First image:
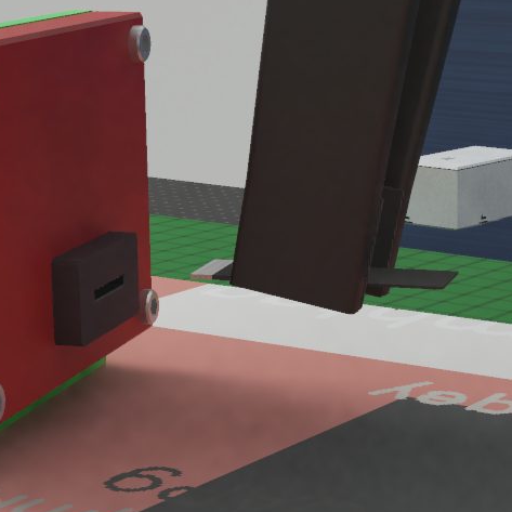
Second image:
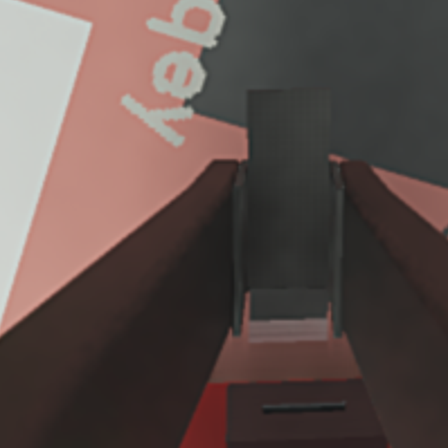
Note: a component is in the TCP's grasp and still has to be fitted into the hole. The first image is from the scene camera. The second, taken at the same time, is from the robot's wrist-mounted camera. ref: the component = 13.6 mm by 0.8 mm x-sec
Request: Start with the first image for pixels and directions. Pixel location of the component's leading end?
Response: (202, 268)

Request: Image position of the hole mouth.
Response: (110, 287)

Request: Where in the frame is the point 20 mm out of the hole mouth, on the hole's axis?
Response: (217, 293)

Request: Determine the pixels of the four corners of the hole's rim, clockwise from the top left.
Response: (95, 291), (124, 275), (125, 284), (95, 300)

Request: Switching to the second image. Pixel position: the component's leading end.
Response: (288, 339)

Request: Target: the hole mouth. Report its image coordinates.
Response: (304, 408)

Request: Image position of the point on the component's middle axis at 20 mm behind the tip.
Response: (288, 232)

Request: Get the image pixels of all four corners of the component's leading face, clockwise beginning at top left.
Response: (248, 339), (327, 337), (327, 339), (248, 342)

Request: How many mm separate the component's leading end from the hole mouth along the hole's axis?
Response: 16.2 mm

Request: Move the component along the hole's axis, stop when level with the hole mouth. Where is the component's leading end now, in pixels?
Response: (287, 422)

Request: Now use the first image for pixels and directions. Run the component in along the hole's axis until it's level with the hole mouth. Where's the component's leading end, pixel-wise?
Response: (116, 264)

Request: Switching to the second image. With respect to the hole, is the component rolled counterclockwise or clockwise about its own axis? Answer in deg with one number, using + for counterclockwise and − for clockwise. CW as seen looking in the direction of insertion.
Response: 0

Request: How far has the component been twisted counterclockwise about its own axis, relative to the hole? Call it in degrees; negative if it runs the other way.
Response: 0

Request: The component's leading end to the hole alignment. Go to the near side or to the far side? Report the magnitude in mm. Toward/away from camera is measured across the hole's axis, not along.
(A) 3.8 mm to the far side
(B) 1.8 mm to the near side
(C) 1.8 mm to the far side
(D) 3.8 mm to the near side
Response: A

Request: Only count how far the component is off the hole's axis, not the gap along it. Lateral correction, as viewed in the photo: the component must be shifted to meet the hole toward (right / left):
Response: Right

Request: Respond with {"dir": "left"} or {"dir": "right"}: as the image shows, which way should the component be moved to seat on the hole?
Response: {"dir": "right"}

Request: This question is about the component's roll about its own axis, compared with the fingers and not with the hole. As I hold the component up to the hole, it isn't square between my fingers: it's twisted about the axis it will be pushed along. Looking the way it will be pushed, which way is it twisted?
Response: Counterclockwise
